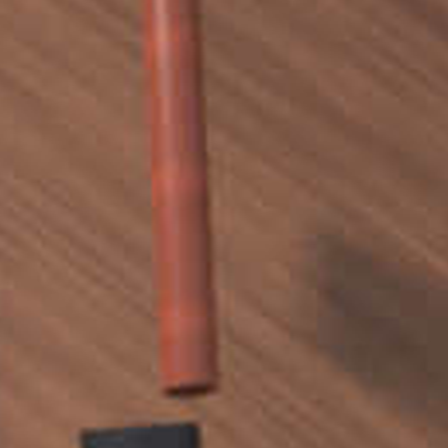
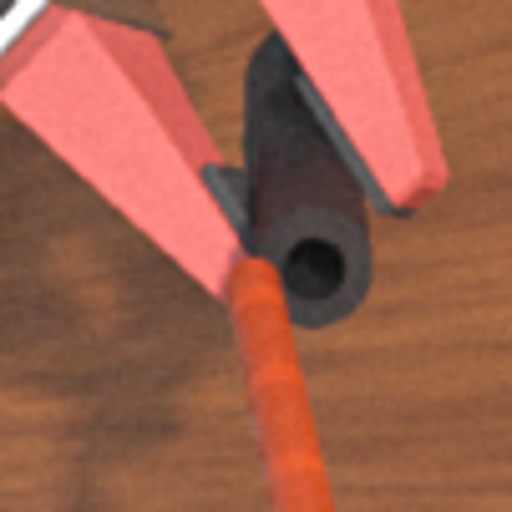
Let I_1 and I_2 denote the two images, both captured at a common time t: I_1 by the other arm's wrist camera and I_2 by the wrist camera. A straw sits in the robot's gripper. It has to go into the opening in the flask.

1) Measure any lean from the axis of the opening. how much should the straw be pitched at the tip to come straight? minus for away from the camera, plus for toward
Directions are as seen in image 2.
-10°
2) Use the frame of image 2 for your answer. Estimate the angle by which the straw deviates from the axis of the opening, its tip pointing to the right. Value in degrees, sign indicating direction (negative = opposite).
-7
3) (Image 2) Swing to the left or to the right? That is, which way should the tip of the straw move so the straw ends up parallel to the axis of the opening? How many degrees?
7° right
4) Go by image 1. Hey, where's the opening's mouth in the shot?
[139, 426]
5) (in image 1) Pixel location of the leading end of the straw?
[190, 390]
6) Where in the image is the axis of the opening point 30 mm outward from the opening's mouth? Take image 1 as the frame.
[120, 102]
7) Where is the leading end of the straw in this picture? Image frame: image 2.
[251, 283]
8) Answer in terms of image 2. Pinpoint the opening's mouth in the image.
[314, 270]
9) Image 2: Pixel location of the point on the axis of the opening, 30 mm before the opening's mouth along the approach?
[322, 401]
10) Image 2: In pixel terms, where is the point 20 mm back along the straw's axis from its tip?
[278, 402]
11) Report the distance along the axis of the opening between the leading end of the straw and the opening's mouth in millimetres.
3.0 mm
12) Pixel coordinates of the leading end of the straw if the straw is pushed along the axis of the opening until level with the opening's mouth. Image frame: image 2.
[251, 272]
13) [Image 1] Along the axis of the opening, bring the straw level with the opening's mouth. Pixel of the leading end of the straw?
[191, 422]
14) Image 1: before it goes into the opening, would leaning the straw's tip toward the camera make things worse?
yes
